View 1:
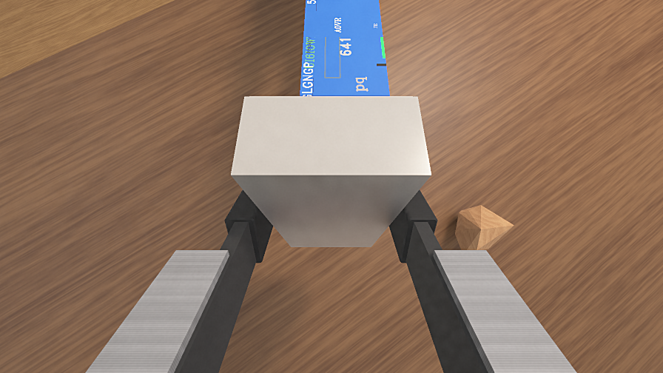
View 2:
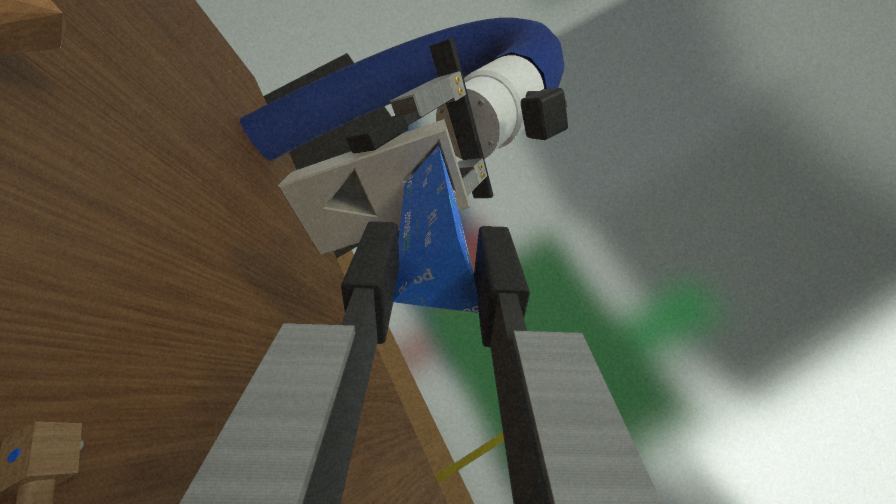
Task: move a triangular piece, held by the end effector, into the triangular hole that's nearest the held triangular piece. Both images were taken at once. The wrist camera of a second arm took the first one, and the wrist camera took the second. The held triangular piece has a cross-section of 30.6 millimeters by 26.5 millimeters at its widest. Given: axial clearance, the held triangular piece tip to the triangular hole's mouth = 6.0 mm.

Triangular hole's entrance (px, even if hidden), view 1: x=343, y=126
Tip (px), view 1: x=343, y=113
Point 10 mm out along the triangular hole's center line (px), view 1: x=343, y=104
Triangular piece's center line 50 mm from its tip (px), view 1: x=341, y=23
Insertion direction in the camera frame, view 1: [0.00, 0.92, -0.39]
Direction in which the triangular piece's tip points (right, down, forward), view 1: [0.00, 0.92, -0.39]
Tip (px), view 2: x=432, y=174
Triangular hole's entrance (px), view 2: x=432, y=171
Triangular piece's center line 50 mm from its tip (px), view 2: x=436, y=209
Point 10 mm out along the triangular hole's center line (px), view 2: x=432, y=177
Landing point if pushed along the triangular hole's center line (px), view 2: x=432, y=171
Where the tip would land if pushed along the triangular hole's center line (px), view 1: x=344, y=126

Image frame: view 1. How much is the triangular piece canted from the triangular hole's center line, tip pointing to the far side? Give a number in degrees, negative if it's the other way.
0
